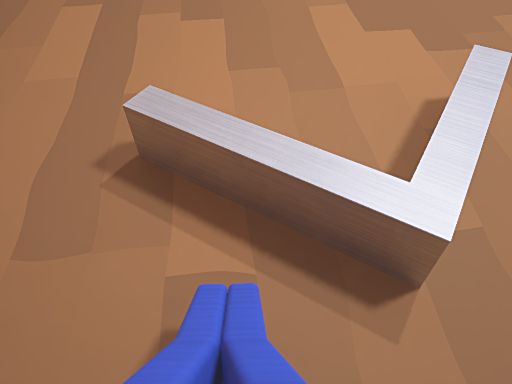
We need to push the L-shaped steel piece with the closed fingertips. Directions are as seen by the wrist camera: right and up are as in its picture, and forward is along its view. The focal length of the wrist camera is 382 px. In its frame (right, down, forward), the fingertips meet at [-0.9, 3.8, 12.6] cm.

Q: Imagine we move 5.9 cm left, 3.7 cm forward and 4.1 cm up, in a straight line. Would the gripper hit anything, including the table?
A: No

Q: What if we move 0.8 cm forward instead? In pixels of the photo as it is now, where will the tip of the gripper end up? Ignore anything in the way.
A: [230, 301]
